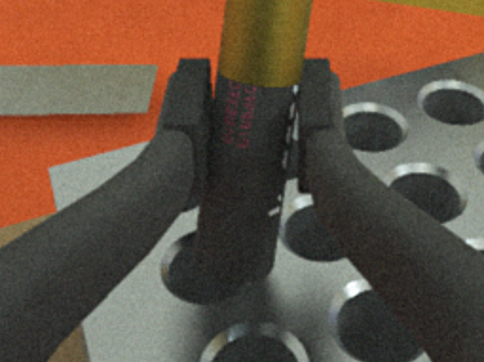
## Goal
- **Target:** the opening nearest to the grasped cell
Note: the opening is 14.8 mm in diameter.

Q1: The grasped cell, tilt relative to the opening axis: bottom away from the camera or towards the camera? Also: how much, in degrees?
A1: Towards, 16°
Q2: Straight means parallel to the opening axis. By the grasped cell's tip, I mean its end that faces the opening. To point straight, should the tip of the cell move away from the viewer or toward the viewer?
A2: away
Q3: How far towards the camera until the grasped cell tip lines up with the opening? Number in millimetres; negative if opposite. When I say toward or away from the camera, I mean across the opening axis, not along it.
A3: -3.8
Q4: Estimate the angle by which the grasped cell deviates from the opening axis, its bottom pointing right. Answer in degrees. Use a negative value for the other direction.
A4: -10
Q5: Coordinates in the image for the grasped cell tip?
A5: (233, 261)
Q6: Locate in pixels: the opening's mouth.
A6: (208, 264)
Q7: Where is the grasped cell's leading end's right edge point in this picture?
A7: (273, 263)
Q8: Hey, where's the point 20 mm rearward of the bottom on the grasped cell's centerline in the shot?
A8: (248, 153)
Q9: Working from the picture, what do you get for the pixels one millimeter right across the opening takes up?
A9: 5.6
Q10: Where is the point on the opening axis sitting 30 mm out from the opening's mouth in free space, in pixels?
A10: (200, 131)
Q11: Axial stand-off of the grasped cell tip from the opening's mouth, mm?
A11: 4.2 mm
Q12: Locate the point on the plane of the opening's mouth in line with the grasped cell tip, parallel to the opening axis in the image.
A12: (234, 278)
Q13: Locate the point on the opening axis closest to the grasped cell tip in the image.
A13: (207, 247)
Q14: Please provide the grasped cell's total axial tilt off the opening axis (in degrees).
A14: 19°
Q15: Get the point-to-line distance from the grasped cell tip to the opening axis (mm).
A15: 5.7 mm
